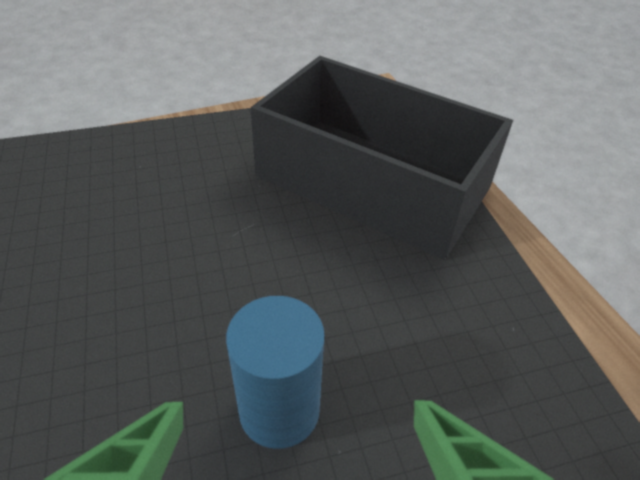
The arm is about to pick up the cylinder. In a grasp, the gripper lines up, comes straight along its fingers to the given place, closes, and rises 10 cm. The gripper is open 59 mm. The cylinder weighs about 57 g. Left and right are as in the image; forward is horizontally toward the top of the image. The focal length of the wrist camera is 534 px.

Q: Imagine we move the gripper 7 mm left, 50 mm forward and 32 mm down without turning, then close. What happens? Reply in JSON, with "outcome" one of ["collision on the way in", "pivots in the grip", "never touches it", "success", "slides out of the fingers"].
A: {"outcome": "never touches it"}

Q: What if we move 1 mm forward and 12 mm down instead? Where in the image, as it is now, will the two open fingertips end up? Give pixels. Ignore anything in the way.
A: [190, 432] and [407, 430]

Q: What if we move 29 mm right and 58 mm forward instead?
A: [301, 249] and [478, 250]

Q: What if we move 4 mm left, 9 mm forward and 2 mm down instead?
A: [173, 385] and [393, 384]

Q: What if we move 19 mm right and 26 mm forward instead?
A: [264, 329] and [467, 329]

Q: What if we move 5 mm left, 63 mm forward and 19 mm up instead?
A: [194, 192] and [384, 194]

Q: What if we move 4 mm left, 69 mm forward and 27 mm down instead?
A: [214, 275] and [369, 276]

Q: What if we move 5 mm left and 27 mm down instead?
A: [179, 457] and [381, 455]
